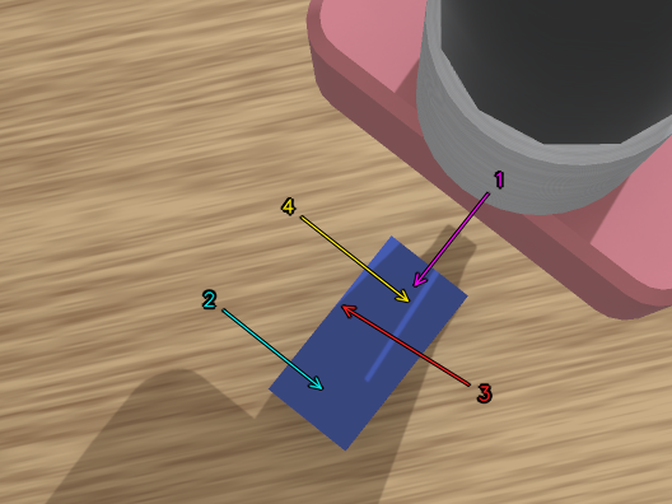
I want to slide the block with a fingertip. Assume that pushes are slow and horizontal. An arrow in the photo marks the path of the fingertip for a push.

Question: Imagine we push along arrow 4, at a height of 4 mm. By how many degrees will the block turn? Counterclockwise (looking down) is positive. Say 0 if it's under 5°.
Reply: -36
